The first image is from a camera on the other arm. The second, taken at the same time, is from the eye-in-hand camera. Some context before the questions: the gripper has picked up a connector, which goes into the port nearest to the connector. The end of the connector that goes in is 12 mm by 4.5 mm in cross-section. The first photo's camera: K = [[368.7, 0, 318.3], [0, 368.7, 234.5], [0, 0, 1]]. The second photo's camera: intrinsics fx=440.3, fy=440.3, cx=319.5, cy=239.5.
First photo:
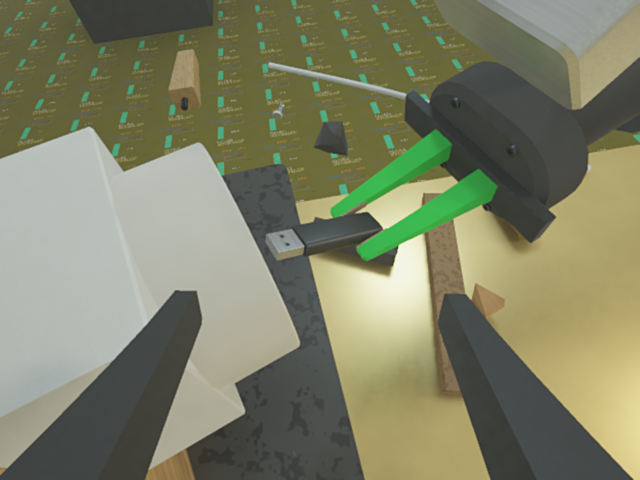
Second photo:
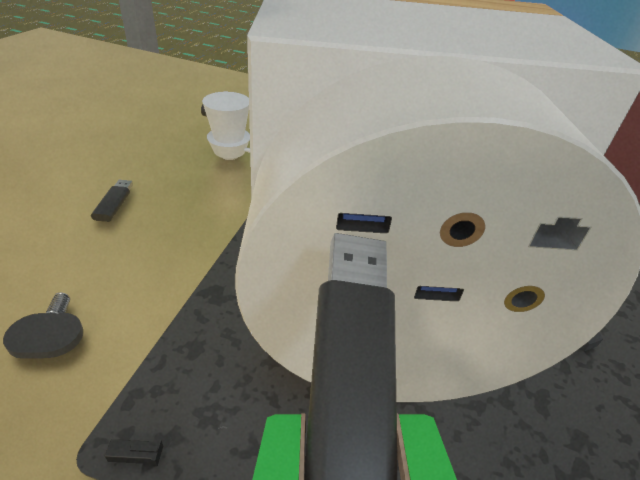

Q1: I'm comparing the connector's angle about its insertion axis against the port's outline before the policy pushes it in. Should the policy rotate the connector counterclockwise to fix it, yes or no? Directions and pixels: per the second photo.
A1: Yes.
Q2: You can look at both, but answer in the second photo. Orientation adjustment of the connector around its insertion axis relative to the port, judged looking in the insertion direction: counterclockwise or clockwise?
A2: counterclockwise
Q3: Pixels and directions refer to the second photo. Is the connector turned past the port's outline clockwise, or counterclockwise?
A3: clockwise
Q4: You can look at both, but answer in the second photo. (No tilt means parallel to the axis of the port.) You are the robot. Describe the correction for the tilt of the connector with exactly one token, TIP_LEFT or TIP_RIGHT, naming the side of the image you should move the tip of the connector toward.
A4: TIP_LEFT
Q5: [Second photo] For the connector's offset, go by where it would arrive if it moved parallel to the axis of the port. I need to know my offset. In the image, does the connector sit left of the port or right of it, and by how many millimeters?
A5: Left of it, 1.6 mm
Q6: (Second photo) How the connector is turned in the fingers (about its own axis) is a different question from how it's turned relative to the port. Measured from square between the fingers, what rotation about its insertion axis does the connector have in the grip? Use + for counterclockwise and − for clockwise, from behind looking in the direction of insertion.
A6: -11.0°
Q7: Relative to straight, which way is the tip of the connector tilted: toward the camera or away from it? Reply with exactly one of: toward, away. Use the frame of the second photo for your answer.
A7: toward
